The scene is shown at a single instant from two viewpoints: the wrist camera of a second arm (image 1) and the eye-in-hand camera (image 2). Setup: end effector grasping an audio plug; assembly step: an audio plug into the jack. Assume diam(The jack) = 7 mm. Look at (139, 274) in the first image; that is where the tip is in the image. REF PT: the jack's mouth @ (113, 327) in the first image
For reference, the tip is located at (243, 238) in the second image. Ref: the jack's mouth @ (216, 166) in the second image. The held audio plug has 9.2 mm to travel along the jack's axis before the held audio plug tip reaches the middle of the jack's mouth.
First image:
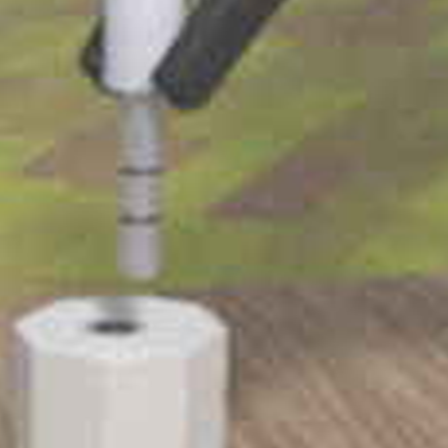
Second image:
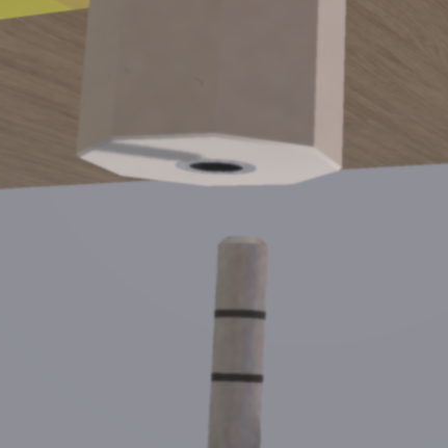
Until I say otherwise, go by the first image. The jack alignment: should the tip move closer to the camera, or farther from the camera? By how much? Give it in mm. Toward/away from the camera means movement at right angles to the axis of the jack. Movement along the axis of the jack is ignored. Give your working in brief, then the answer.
The first image: tip at (139, 274), jack at (113, 327)
The second image: tip at (243, 238), jack at (216, 166)
Let g be the gap along the axis, d the offset away from the first image's camera, and s the offset to the right in the first image
s ≈ 3.8 mm
In the first image it looks 8.3 mm out along the axis: 0.95 g + 0.3 d = 8.3
In the second image it looks 3.9 mm across the axis (right is positive): -0.77 d + 0.64 s = 3.9
Solving: g = 9.3 mm, d = -1.9 mm
=> 1.9 mm farther
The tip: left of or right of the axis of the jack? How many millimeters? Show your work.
Tip at (139, 274), jack at (113, 327)
Gap along the axis ≈ 9.2 mm
Pushed straight in, it lands at (138, 331)
Its miss has a component of 24.5 px right
Scale that way ≈ 6.38 px/mm
Offset = 24.5 / 6.38 = 3.8 mm
=> 3.8 mm right
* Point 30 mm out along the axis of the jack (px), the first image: (116, 141)
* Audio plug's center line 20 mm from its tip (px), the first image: (141, 148)
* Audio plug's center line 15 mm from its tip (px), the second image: (237, 361)
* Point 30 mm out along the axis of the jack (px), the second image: (203, 409)
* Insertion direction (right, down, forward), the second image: [0.03, -0.96, 0.28]
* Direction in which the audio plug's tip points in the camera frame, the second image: [0.03, -0.96, 0.28]
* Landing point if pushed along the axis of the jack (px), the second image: (246, 165)
